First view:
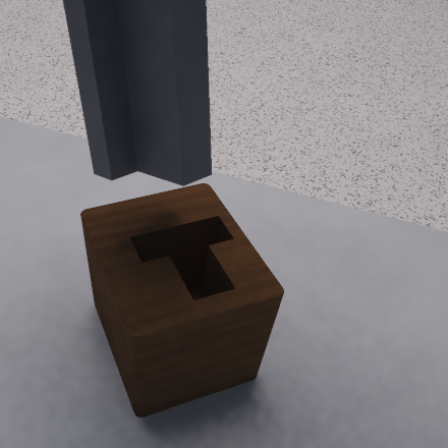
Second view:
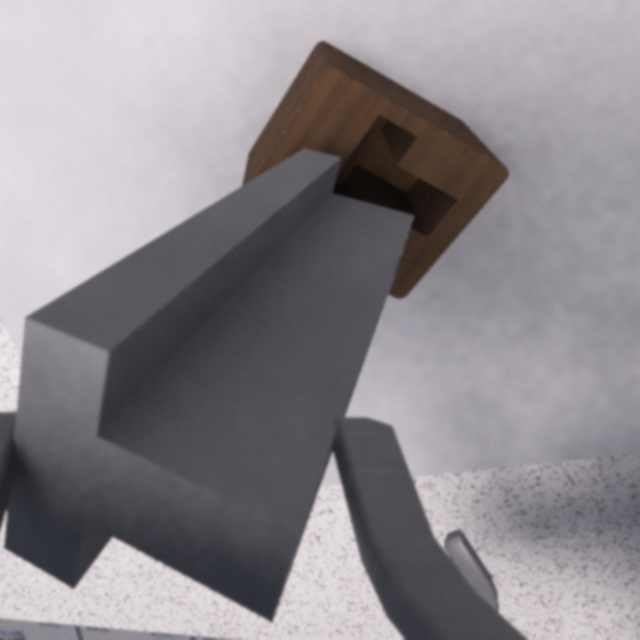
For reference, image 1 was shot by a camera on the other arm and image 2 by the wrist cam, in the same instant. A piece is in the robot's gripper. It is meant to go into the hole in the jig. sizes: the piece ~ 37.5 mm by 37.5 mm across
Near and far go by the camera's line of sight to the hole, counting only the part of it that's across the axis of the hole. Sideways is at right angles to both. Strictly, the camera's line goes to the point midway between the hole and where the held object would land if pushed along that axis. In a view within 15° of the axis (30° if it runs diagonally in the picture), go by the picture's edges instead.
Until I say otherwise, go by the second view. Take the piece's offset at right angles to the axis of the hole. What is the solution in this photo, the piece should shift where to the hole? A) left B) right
B
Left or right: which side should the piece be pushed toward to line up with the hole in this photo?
right
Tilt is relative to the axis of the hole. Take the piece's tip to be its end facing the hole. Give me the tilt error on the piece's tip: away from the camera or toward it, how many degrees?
Away from the camera, 13°
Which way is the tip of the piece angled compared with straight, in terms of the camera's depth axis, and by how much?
Away from the camera, 13°
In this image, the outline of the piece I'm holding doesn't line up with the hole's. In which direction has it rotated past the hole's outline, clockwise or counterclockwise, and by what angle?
Counterclockwise, 20°.
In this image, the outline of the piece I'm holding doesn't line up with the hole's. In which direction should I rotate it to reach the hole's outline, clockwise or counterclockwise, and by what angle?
Clockwise, 20°.
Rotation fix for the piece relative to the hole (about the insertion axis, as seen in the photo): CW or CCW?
CW
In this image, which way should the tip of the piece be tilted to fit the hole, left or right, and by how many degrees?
Left, 11 degrees
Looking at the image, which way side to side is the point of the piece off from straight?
Right
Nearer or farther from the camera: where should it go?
farther
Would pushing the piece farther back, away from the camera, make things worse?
No
